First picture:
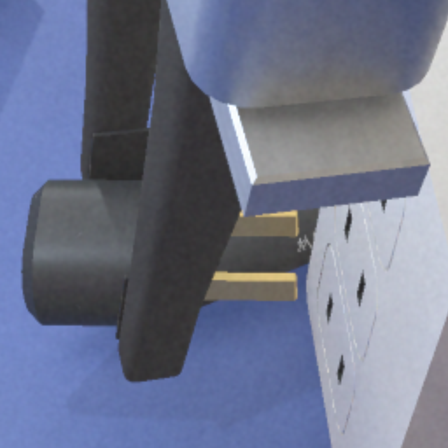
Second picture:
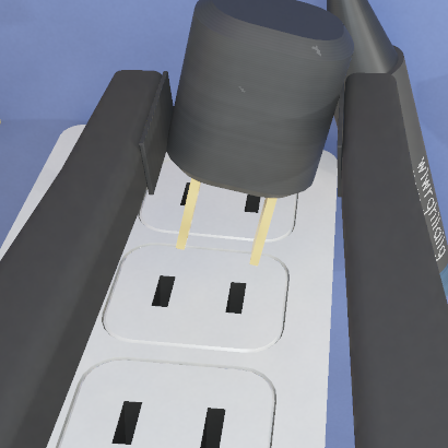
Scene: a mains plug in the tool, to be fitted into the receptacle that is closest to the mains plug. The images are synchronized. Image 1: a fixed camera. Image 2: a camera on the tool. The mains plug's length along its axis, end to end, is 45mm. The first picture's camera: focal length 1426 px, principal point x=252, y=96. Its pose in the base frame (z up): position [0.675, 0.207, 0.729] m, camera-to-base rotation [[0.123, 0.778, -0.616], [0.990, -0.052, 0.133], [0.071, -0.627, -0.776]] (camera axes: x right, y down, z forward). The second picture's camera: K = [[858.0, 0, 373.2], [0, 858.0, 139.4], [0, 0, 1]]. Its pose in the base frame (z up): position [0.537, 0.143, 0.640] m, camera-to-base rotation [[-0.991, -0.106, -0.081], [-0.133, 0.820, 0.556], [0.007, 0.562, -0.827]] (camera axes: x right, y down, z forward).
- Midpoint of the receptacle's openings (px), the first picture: x=354, y=256
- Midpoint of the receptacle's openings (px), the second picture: x=200, y=294
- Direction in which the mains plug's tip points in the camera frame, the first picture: [1.00, 0.01, -0.04]
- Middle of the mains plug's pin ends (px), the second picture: x=219, y=247
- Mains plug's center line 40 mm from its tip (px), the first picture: x=60, y=251
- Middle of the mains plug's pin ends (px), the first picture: x=297, y=254
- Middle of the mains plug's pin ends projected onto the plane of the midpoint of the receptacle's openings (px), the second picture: x=217, y=285
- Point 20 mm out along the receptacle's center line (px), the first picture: x=235, y=264
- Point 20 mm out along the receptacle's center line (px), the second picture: x=202, y=206

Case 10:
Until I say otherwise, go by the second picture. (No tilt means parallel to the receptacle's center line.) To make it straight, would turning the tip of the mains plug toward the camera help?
No
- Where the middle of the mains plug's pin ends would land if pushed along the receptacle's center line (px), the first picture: x=349, y=251
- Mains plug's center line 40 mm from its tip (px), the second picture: x=272, y=40
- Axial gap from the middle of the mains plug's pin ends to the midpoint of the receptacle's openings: 9 mm

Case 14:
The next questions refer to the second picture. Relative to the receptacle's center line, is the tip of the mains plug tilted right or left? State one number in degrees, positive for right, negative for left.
-10

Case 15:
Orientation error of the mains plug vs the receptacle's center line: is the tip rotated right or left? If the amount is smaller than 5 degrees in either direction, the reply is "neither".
Left

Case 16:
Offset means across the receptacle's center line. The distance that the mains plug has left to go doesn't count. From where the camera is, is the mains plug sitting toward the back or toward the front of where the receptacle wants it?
back
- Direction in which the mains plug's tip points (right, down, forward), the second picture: [-0.28, 0.85, 0.45]
